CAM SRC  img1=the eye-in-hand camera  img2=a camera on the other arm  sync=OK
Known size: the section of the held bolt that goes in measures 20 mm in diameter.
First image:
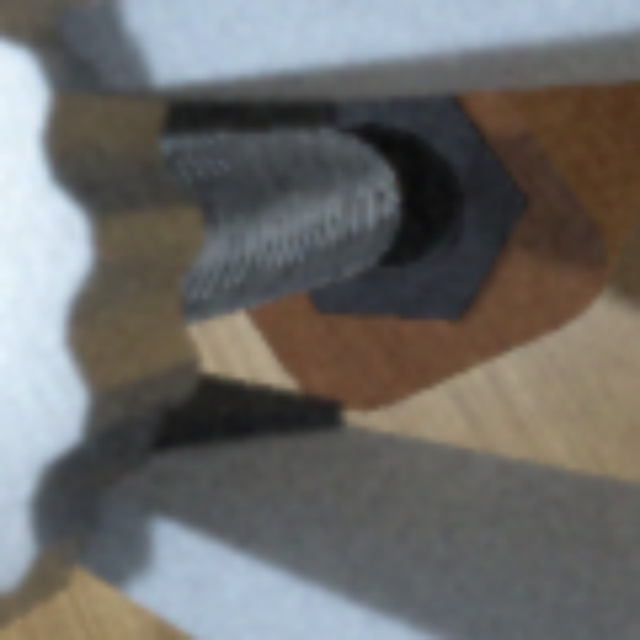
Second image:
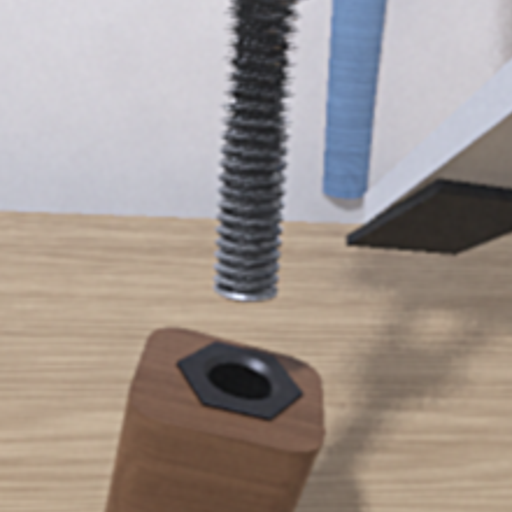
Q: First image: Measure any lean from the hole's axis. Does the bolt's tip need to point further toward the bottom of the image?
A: No
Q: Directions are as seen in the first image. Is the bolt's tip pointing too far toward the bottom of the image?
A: Yes
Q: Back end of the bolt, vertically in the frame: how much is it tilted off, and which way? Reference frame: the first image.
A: 15°, up
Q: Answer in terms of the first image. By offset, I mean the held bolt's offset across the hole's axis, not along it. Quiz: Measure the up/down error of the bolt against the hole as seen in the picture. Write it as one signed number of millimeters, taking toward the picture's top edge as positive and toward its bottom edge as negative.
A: +7.7 mm
